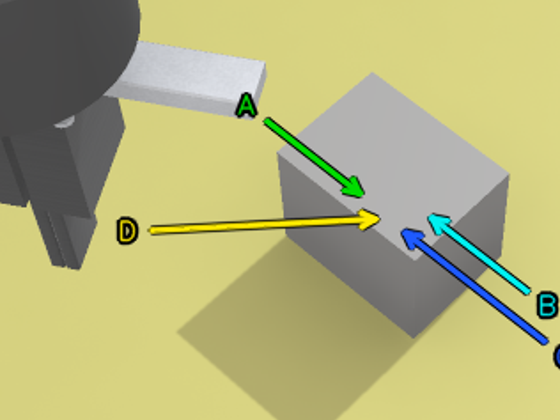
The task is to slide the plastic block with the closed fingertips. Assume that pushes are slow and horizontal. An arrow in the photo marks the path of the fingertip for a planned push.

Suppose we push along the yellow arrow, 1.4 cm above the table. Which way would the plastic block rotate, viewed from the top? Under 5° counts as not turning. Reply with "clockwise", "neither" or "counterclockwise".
clockwise
